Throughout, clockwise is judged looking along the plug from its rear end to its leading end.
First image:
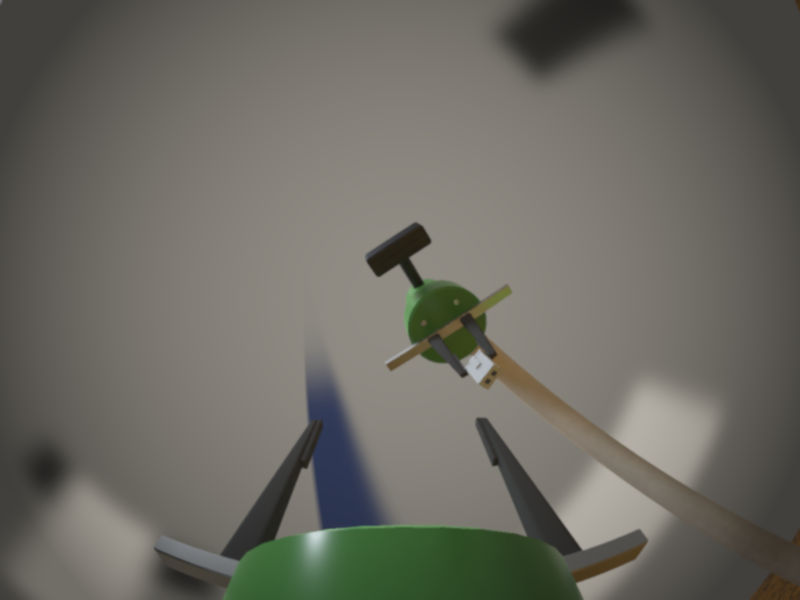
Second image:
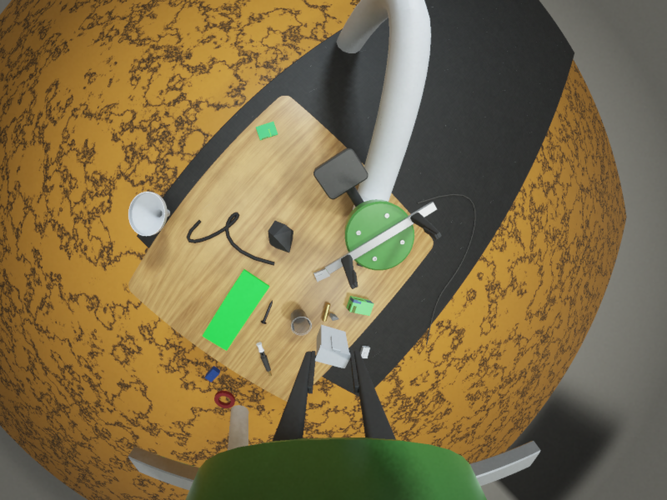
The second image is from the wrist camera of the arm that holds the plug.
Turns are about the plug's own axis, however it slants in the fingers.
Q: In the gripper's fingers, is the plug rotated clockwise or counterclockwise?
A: clockwise
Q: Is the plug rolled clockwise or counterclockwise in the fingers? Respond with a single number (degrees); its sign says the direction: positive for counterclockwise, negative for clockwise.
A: -21
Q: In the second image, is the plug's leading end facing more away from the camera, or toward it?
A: away
